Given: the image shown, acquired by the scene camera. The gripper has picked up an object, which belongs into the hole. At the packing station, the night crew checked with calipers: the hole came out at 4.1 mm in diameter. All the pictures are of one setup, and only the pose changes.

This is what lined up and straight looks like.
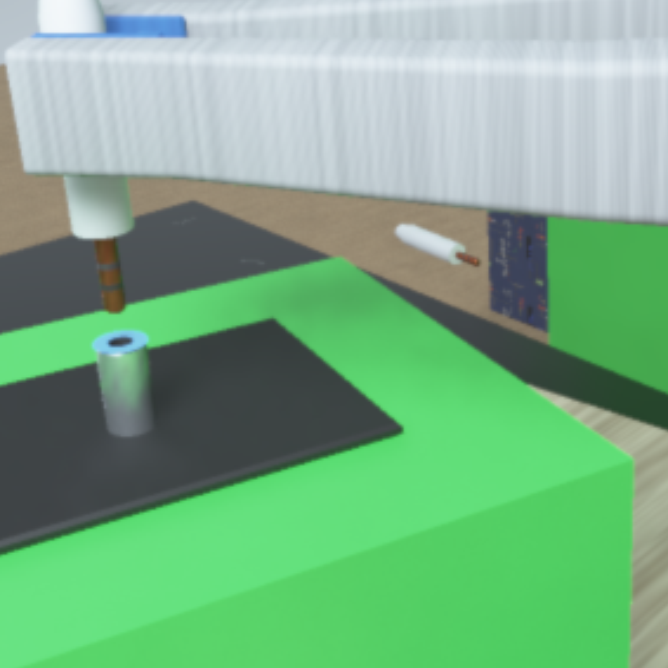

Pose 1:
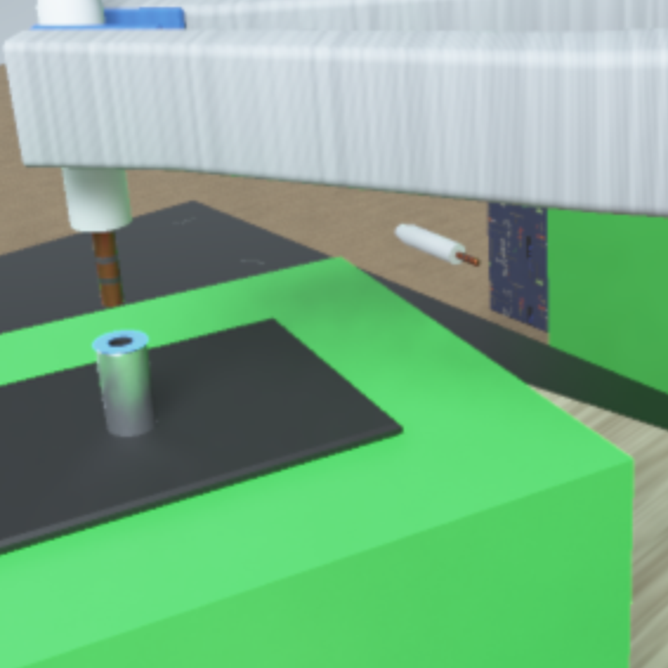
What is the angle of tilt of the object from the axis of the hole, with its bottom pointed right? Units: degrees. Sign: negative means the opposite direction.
-0.2

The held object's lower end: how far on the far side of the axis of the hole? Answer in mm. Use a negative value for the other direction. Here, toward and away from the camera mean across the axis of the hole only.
-0.3

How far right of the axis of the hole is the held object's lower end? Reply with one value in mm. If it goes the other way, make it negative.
-0.2

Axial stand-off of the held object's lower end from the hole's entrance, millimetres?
6.5 mm

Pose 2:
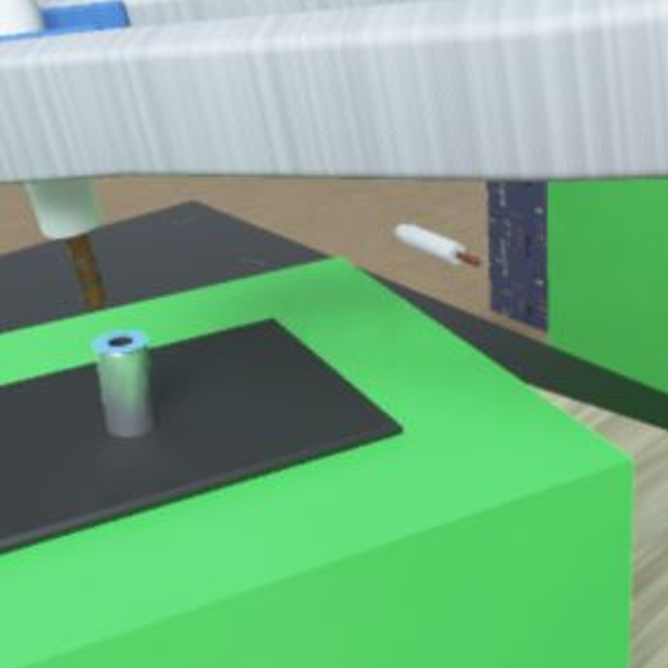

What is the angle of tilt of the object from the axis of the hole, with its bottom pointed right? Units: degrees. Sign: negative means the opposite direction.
+7.6

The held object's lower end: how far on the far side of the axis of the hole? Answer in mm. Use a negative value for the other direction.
-1.2

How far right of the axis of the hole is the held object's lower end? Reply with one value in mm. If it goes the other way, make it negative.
-2.6

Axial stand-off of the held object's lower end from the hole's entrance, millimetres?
7.4 mm

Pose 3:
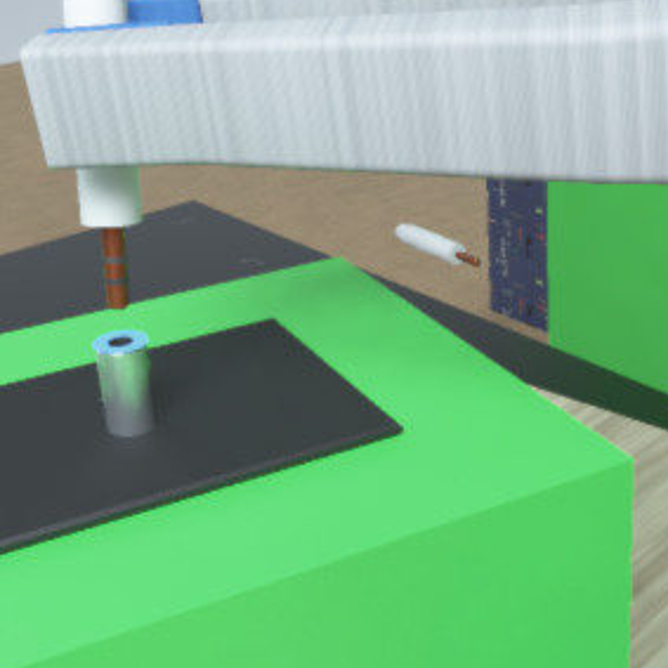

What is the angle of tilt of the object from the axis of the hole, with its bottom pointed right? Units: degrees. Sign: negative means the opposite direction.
-3.8

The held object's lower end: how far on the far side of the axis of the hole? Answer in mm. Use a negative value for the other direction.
-0.9

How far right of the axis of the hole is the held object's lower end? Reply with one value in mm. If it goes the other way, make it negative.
+0.5

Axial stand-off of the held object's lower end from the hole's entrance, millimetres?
6.1 mm

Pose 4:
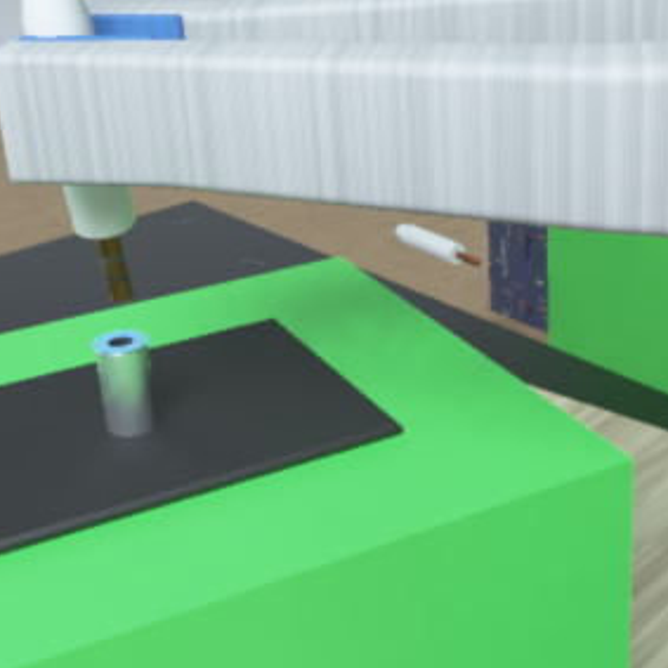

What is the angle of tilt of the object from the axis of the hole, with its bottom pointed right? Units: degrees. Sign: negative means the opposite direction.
+4.1

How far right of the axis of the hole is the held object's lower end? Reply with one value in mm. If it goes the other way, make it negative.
+1.4

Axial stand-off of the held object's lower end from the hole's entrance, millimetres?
7.4 mm

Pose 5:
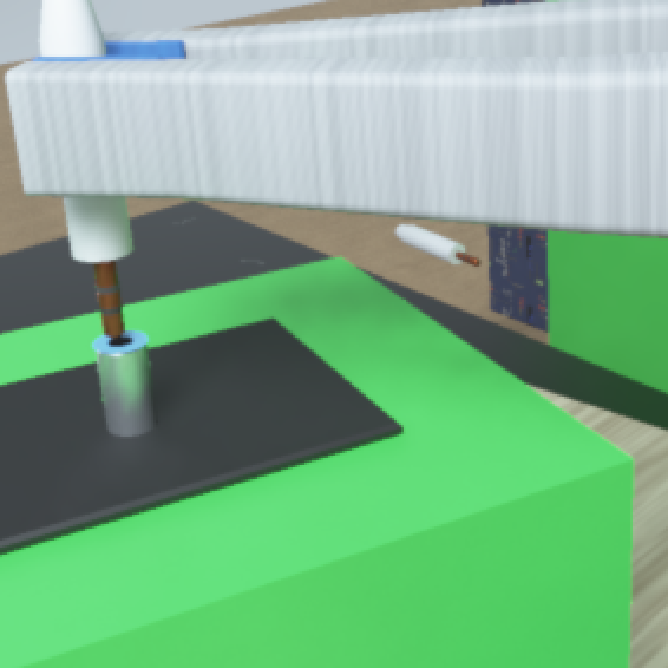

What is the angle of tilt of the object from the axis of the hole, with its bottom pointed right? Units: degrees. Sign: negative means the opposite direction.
-0.3

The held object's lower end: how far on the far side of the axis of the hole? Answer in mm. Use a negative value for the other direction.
-0.8

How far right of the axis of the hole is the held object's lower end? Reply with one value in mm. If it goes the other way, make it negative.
-0.7

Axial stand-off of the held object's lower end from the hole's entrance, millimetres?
1.6 mm

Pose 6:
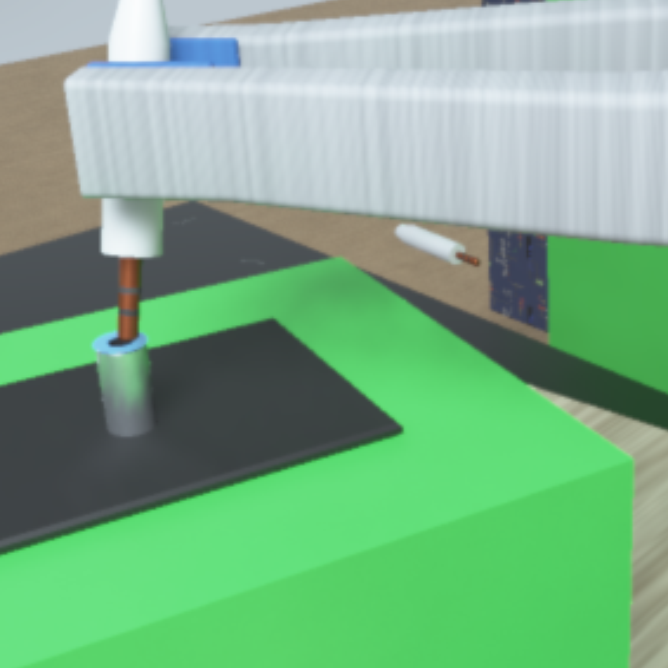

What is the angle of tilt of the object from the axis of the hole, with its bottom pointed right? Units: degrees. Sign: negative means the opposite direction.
-10.3

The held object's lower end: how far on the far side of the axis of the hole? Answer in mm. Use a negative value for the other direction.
-0.8

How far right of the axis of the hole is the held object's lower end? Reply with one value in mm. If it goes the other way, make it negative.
+1.2

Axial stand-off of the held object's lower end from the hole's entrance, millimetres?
0.5 mm

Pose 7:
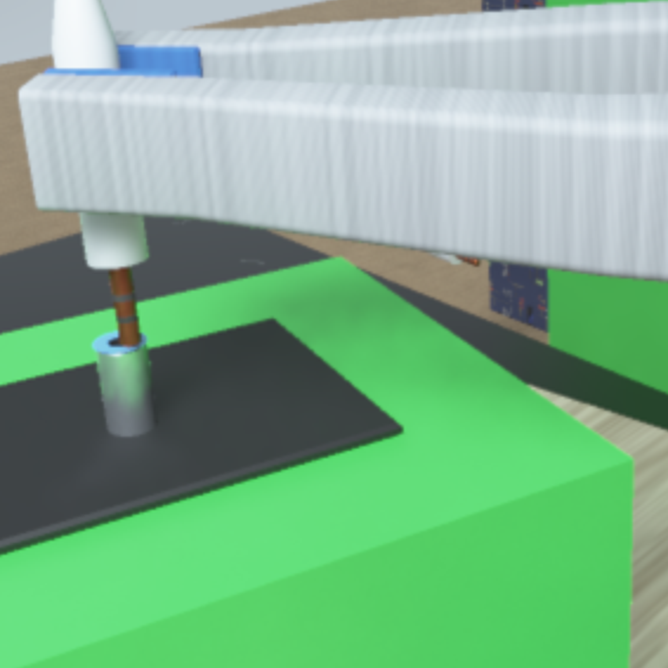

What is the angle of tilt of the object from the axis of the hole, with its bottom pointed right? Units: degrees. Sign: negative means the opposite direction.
+0.5

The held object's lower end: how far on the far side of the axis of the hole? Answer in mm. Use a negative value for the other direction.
-4.6

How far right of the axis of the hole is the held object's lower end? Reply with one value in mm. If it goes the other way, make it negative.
+1.6

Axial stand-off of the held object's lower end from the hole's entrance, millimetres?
1.3 mm
